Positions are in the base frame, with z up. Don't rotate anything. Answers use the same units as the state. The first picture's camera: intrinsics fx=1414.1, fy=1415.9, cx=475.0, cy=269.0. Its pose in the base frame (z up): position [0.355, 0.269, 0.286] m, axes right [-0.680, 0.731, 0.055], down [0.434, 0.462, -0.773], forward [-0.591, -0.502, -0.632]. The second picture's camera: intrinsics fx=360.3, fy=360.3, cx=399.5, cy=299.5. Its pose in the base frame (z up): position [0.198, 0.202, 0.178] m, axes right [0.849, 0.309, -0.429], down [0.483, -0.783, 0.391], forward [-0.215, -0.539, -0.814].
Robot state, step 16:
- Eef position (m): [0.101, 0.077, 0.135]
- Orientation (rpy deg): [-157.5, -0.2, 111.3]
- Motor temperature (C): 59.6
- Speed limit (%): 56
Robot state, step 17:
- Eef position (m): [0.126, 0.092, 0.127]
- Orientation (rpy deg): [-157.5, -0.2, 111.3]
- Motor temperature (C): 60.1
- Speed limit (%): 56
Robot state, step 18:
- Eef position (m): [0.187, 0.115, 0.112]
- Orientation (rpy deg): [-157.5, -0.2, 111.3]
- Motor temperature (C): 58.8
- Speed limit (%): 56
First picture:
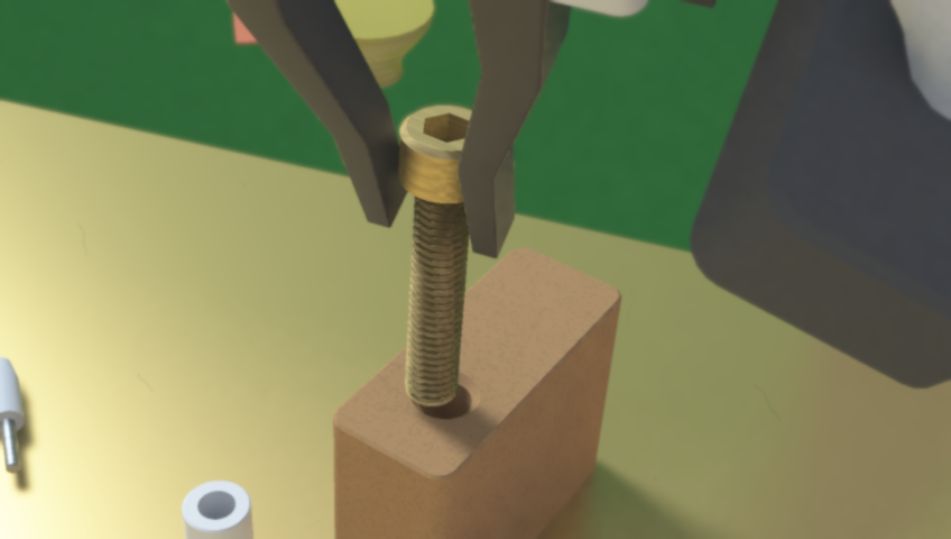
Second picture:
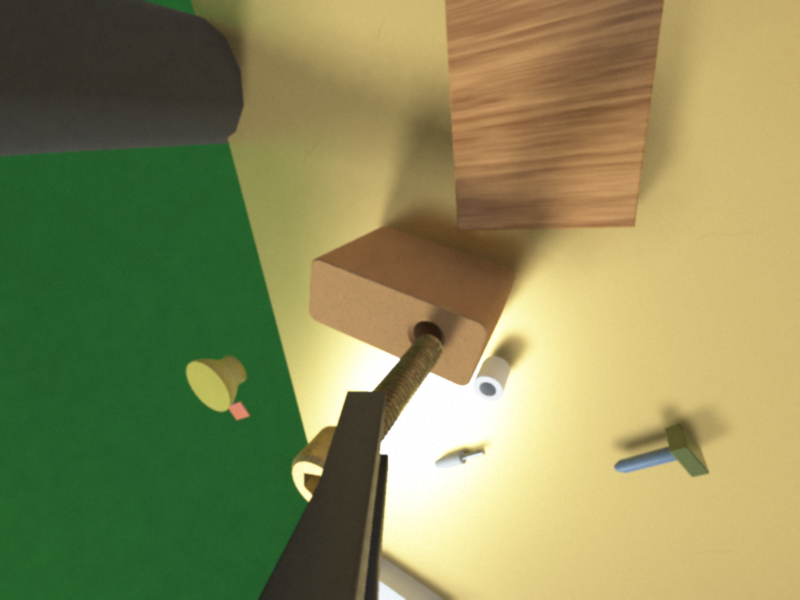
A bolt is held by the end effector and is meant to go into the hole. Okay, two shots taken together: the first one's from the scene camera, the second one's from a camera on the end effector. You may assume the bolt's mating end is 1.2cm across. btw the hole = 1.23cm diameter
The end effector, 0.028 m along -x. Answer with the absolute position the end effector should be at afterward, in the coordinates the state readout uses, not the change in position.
[0.159, 0.115, 0.112]
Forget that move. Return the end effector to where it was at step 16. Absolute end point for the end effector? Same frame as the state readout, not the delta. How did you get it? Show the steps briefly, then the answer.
Now at [0.187, 0.115, 0.112]
Move by [-0.086, -0.038, 0.023]
x: 0.187 - 0.086 = 0.101
y: 0.115 - 0.038 = 0.077
z: 0.112 + 0.023 = 0.135
So: [0.101, 0.077, 0.135]
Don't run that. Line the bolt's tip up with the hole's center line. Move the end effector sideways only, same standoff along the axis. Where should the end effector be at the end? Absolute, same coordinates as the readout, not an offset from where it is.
[0.183, 0.116, 0.112]
